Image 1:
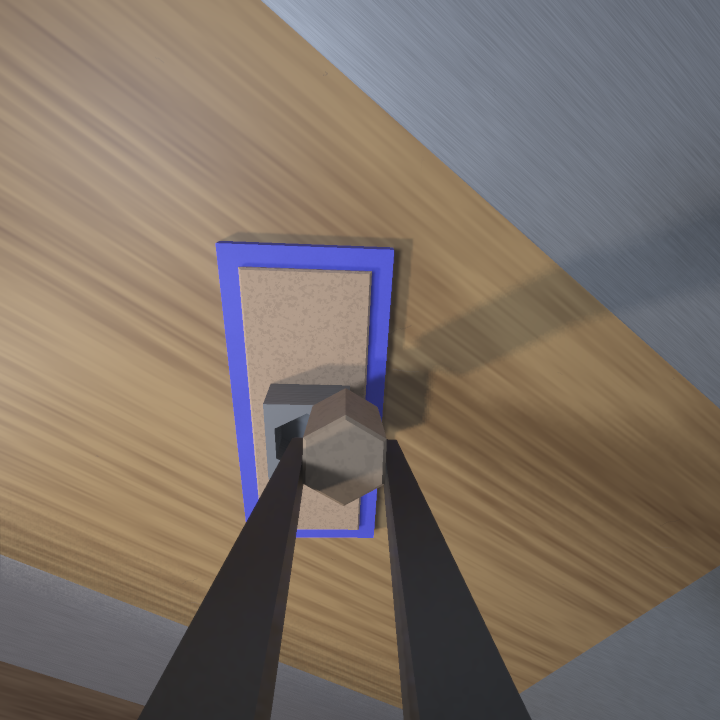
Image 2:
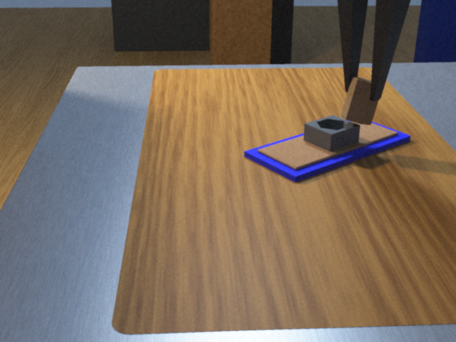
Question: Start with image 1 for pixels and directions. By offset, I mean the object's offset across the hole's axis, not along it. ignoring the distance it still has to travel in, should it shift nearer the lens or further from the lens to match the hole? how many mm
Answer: further from the lens, 17.4 mm
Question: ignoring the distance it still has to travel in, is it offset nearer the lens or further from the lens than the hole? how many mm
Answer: nearer the lens, 17.4 mm
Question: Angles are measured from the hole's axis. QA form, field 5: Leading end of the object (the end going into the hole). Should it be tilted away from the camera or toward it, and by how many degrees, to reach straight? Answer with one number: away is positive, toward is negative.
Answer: -17°
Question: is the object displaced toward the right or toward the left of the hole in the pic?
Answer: toward the right
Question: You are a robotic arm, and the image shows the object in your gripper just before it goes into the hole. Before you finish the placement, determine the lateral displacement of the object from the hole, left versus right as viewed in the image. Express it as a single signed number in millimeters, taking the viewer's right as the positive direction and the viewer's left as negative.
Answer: +16.3 mm
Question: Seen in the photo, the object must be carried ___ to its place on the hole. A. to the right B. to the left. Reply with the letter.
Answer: B
